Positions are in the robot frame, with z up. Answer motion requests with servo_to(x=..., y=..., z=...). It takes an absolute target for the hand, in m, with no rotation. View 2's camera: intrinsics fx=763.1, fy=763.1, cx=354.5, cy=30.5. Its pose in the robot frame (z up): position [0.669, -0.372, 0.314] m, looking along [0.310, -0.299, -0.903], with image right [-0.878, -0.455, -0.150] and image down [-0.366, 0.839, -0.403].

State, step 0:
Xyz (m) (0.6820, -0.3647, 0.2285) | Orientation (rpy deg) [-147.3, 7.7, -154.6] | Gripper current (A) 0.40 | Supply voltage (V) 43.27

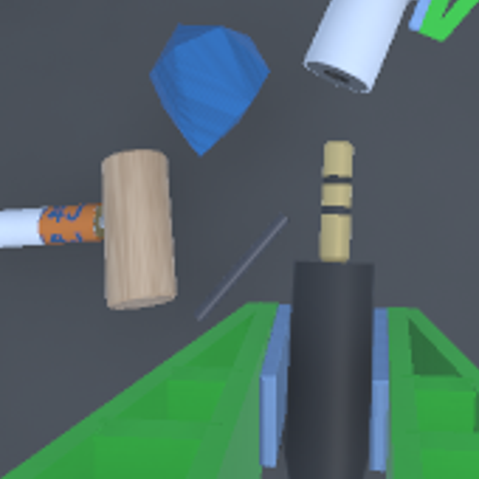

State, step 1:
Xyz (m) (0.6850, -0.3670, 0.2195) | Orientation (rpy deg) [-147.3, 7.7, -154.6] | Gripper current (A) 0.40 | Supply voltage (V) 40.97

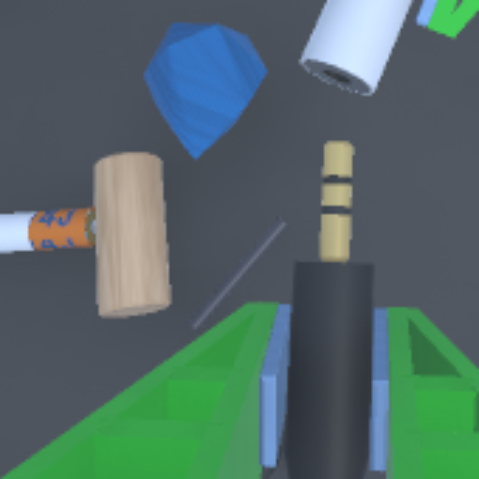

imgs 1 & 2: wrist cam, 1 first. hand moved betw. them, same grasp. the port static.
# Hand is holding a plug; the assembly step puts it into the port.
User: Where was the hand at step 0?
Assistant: (0.6820, -0.3647, 0.2285)
